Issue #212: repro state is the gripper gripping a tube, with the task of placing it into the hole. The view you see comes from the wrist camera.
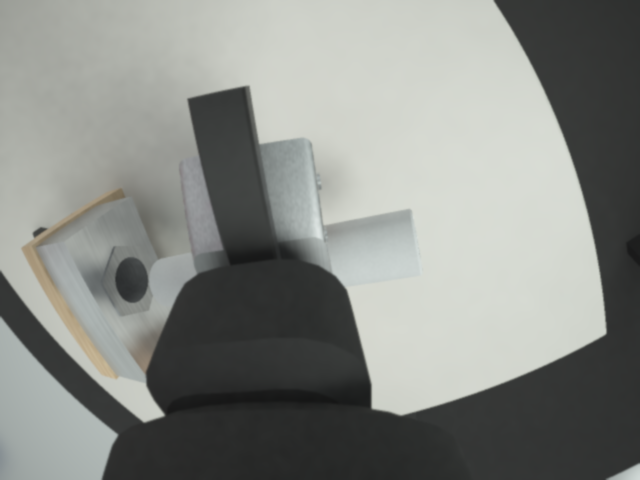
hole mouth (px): [132, 279]
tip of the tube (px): [167, 282]
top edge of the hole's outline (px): [131, 256]
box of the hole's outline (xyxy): [115, 257, 148, 303]
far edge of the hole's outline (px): [148, 279]
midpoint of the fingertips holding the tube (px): [285, 259]
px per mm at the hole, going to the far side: 1.6
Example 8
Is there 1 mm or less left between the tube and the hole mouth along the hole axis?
no
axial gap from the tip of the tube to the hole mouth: 24 mm
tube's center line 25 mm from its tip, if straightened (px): [214, 281]
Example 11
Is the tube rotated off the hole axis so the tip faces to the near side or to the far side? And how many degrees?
2.8 degrees to the far side
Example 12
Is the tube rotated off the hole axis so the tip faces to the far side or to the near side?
far side
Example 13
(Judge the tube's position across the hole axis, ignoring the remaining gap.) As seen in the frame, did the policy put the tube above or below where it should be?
Below
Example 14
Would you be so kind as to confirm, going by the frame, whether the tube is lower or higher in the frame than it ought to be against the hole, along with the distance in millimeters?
Lower, 1 mm
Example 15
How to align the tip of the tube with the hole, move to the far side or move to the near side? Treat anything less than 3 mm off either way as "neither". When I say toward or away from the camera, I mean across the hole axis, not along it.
neither
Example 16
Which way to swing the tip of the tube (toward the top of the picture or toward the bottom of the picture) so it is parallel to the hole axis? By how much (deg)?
4.9 degrees up
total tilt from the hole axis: 5.6 degrees
